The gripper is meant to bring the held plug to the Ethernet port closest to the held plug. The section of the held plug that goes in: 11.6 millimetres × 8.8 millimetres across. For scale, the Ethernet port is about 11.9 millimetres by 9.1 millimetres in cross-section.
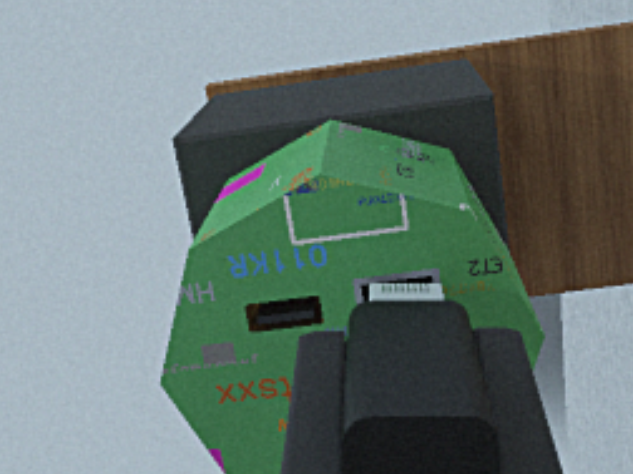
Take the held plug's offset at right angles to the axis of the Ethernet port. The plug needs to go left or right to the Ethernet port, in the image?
Left

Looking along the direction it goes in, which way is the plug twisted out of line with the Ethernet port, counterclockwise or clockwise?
It's twisted 7° clockwise out of line.
